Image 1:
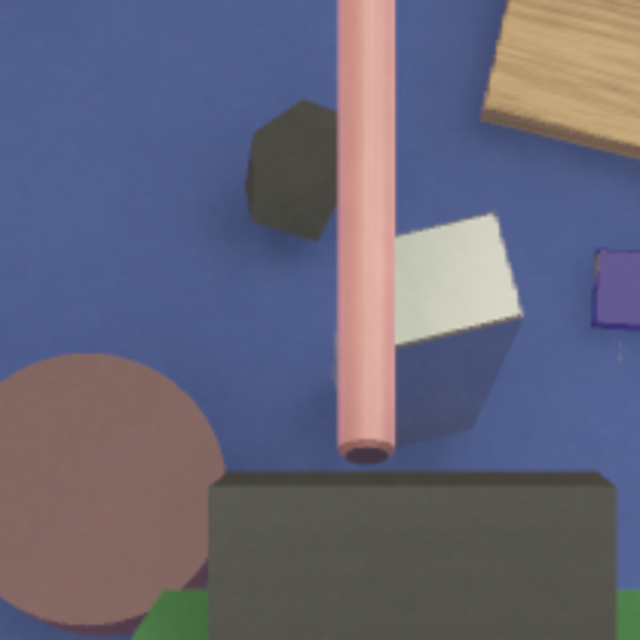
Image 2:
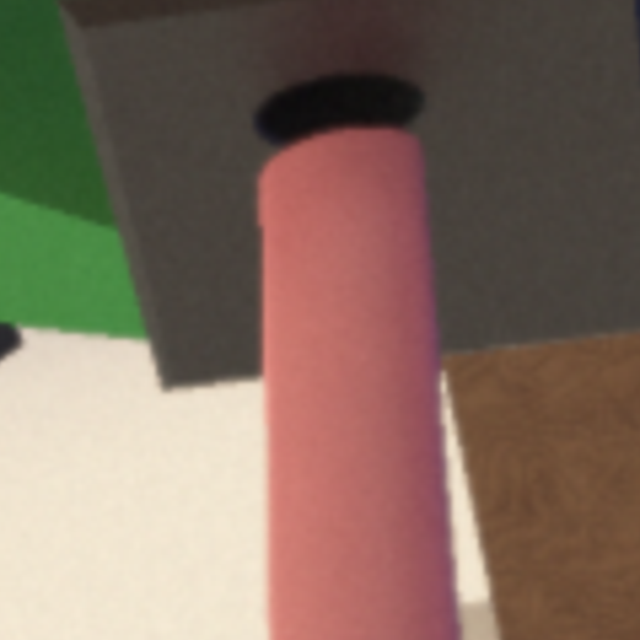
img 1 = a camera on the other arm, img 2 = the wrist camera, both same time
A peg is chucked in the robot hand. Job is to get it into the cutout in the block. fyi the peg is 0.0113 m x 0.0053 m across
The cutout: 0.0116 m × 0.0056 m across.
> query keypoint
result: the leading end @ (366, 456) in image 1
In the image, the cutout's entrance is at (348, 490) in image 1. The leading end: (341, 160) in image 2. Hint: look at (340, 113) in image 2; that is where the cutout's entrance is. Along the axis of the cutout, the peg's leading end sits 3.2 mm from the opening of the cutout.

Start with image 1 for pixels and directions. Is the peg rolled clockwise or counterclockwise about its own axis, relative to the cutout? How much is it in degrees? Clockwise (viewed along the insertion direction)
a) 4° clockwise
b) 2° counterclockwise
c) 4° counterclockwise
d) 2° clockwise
c
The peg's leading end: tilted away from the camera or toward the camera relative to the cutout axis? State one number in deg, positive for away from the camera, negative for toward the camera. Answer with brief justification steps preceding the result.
Leading end at (366, 456)
30 mm back along its center line: (366, 140)
If it were straight, that would be at (366, 135)
The difference has a component of 4.2 px away from the camera
At about 3.28 px/mm, that's 4.2 / 3.28 = 1.3 mm
Its tail end leans asin(1.3 / 30) = 2° that way, so its leading end points toward the camera
So: -2
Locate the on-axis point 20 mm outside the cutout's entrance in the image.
(348, 276)
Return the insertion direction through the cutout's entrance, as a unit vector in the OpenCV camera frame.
[0.00, 1.00, -0.01]
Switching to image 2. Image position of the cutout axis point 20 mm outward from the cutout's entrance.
(335, 286)
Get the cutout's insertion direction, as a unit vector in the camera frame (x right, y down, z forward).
[0.01, -0.71, 0.71]
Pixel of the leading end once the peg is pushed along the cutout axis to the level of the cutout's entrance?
(342, 133)
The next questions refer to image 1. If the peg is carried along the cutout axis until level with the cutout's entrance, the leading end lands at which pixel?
(366, 490)
